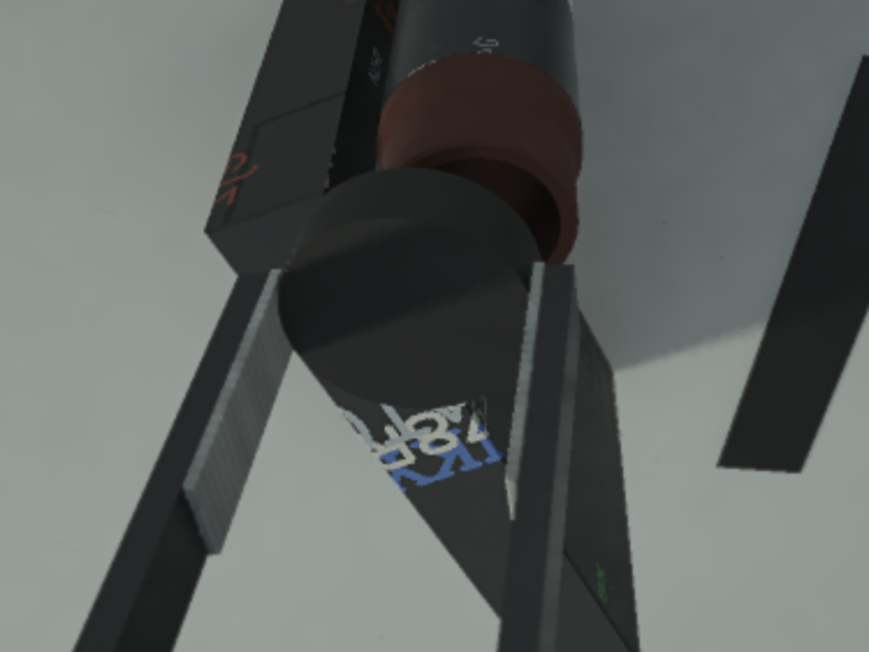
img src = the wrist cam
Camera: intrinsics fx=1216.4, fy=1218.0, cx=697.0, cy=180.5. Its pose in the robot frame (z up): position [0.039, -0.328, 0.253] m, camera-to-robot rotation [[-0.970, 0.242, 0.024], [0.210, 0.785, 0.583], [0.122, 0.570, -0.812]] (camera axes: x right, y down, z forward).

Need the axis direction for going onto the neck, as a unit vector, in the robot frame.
[0.00, 0.00, -1.00]

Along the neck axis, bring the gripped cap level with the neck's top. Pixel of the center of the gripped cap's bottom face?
[425, 229]

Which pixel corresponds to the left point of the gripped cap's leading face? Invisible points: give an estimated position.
[299, 250]

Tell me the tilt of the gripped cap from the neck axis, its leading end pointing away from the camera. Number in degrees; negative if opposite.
-1

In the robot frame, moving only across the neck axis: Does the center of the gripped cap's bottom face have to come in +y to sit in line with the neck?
Yes

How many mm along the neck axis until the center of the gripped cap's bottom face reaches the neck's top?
8 mm

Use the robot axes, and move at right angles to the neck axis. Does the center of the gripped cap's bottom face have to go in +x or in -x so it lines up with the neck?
-x

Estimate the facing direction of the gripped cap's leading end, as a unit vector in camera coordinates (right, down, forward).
[-0.02, -0.58, 0.82]

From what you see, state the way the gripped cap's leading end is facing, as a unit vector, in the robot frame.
[-0.10, 0.02, -1.00]

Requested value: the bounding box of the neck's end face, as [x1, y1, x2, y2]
[379, 145, 574, 300]

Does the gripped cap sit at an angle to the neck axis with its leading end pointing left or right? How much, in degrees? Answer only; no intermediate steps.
6 degrees right

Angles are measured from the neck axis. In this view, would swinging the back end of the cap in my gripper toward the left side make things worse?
Yes
